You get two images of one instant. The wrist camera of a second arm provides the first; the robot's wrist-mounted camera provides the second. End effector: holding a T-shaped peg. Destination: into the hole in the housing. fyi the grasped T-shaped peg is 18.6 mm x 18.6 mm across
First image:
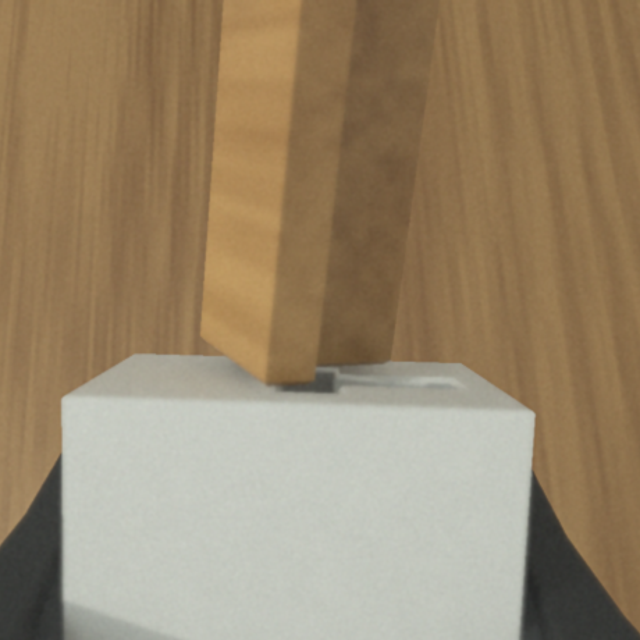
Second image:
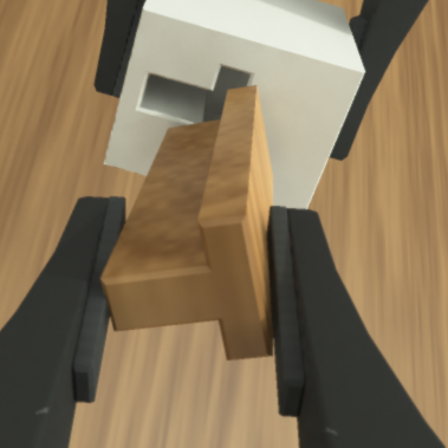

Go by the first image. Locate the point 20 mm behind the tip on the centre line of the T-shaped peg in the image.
(322, 182)

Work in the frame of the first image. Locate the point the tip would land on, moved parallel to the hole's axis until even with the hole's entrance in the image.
(303, 373)

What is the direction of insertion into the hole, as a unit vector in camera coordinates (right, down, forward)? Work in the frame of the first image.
[-0.02, 0.99, 0.14]

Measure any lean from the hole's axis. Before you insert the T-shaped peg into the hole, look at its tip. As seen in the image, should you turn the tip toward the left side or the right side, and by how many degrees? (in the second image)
The left side, 2.7 degrees

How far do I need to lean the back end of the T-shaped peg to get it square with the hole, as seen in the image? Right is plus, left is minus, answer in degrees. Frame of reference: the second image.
2.7°

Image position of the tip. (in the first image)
(304, 359)

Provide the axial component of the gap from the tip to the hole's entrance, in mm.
1.6 mm

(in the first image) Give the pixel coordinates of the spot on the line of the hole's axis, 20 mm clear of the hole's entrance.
(376, 195)

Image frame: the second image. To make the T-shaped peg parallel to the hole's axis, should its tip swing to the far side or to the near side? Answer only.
Near side

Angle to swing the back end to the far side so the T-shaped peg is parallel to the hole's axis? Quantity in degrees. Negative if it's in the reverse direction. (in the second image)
9.0

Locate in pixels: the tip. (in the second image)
(218, 137)

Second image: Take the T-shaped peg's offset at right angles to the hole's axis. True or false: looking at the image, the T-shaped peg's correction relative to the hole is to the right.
False

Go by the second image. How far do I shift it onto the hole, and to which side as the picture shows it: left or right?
6.4 mm to the left

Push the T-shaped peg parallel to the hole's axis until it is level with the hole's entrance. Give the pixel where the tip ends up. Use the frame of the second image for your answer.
(218, 133)

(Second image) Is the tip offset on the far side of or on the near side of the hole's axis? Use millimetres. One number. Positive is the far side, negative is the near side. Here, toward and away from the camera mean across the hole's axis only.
5.4

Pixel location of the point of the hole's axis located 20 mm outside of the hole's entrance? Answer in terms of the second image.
(180, 153)

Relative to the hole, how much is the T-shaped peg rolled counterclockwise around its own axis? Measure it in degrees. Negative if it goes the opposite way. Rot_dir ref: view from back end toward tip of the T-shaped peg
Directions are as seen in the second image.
27.5

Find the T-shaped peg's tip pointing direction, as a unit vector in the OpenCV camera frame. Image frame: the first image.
[-0.08, 0.95, 0.29]

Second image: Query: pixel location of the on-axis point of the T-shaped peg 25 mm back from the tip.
(207, 183)

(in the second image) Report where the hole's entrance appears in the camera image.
(190, 104)

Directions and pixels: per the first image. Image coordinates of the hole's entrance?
(368, 380)
